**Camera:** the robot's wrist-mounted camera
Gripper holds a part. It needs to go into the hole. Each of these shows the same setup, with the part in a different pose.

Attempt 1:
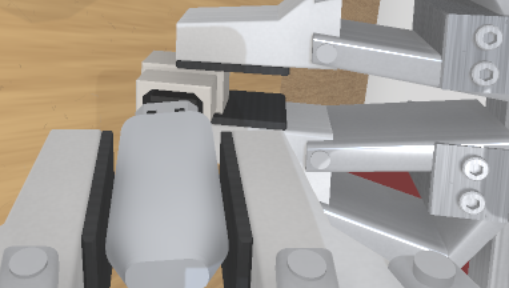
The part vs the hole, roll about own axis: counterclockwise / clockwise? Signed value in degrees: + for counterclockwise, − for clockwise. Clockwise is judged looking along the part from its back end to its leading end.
5.4
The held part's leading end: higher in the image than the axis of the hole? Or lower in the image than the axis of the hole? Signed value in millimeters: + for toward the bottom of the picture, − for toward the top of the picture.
0.0
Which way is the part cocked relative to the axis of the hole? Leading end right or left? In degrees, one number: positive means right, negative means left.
-13.0

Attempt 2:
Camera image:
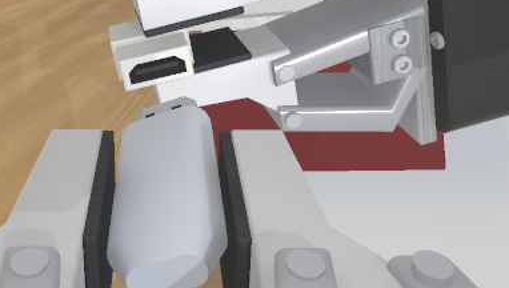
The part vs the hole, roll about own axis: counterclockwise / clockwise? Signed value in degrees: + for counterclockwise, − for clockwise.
8.4
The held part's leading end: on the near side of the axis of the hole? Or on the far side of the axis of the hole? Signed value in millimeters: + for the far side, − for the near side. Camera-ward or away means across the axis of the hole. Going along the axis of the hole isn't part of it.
2.0
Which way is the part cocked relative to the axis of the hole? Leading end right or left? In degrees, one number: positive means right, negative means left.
7.4

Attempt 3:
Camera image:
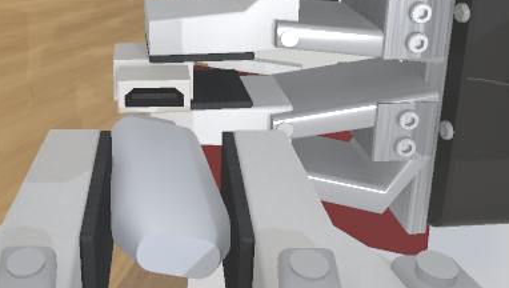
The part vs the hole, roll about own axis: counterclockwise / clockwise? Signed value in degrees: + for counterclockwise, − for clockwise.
-14.6
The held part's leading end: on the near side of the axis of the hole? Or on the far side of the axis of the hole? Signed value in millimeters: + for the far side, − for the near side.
1.1
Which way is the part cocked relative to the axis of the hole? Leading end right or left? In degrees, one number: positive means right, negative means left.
-4.3

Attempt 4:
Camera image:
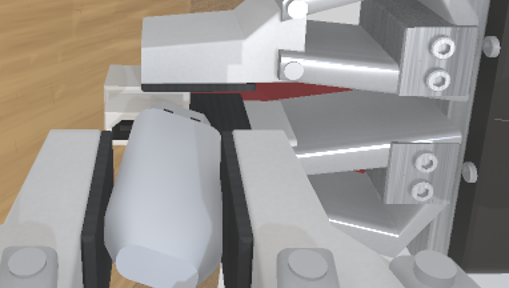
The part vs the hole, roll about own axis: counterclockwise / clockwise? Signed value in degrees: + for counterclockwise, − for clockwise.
-16.5
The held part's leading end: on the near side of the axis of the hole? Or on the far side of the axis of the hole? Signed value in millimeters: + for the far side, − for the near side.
-5.0
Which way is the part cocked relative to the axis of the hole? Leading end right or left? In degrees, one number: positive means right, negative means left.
3.6

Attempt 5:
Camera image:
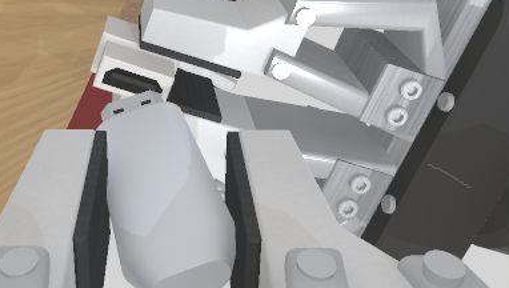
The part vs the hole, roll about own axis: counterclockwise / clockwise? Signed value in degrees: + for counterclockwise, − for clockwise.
32.6
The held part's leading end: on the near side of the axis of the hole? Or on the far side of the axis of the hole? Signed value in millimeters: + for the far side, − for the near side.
-0.1
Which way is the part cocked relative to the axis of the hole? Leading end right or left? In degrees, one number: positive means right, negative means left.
-14.1

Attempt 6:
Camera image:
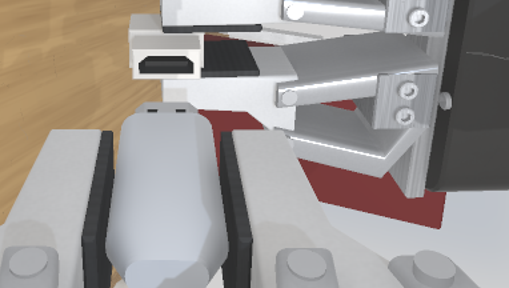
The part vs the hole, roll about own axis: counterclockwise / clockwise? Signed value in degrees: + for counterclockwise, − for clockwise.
0.0
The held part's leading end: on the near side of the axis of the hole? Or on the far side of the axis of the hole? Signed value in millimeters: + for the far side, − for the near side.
0.0
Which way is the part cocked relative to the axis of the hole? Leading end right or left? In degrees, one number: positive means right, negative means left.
0.0
